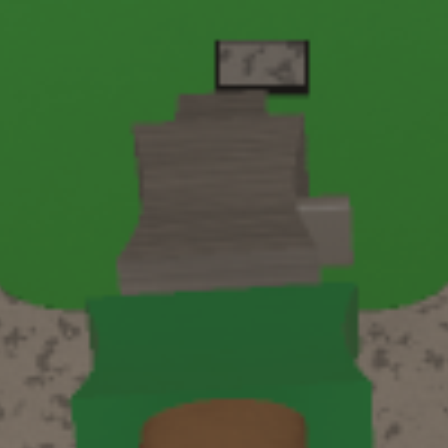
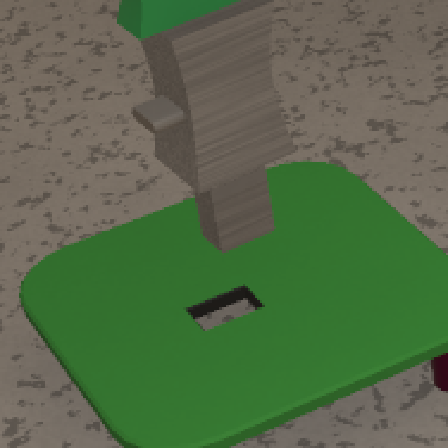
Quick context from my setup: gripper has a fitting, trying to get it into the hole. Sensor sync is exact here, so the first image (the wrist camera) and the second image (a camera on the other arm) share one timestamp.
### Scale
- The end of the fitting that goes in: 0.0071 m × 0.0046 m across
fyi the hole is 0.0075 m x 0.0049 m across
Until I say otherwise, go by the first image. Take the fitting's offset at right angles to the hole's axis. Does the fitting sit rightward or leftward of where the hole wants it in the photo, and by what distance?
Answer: Leftward, 3 mm
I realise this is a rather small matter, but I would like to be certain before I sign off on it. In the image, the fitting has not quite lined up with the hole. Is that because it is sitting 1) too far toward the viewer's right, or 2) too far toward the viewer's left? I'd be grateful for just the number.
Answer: 2
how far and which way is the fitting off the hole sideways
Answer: 3 mm left
